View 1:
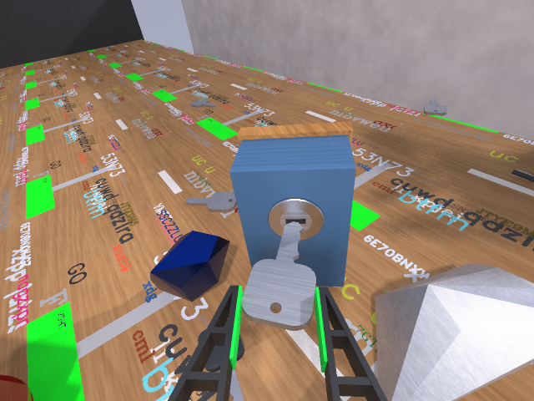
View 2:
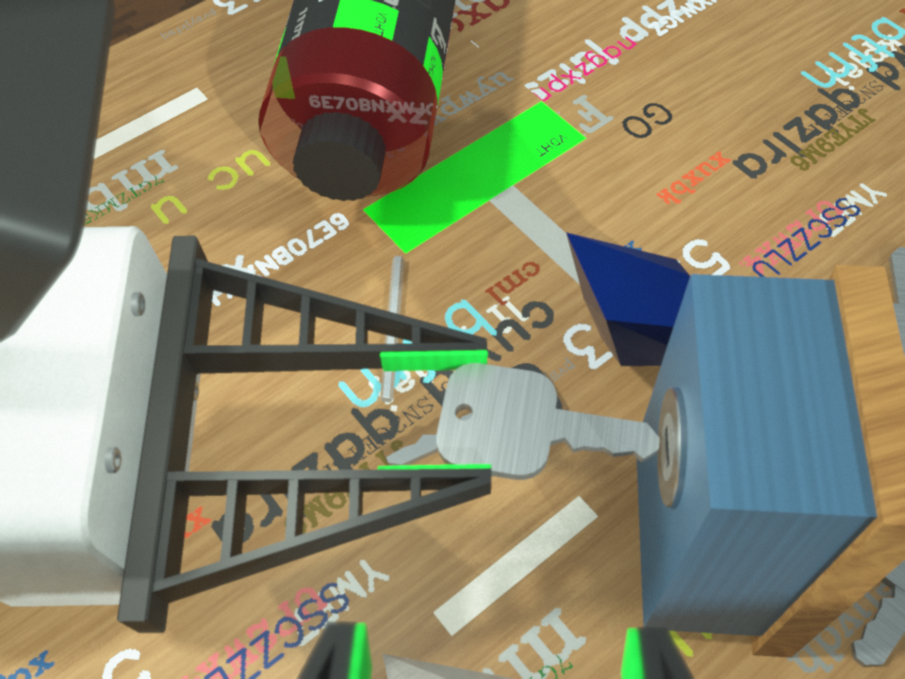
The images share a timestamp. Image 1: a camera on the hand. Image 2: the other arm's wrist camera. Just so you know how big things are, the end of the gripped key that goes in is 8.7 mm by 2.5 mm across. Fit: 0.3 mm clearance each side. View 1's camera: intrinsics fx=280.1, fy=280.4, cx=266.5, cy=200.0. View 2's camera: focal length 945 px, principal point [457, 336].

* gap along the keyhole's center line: 2.0 mm
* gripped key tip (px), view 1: [295, 224]
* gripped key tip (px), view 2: [658, 445]
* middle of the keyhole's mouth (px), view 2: [667, 446]
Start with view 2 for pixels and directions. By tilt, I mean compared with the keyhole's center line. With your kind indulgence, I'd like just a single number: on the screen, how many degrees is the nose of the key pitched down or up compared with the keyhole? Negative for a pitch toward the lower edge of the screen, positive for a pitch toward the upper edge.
-6°
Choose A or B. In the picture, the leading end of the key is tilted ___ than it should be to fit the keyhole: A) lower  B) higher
A
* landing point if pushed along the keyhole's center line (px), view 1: [295, 221]
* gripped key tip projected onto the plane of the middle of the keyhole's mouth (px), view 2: [667, 446]
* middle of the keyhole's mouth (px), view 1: [295, 221]
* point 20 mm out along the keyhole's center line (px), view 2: [574, 442]
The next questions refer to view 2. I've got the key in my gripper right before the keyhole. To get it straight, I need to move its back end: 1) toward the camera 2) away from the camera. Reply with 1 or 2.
1
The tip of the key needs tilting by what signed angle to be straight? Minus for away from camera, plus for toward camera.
-3°
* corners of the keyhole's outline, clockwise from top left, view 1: [285, 219], [305, 219], [305, 223], [285, 223]
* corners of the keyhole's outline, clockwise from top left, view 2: [667, 424], [669, 463], [667, 469], [665, 430]
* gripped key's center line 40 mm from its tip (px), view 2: [476, 417]
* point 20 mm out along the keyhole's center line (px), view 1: [293, 255]
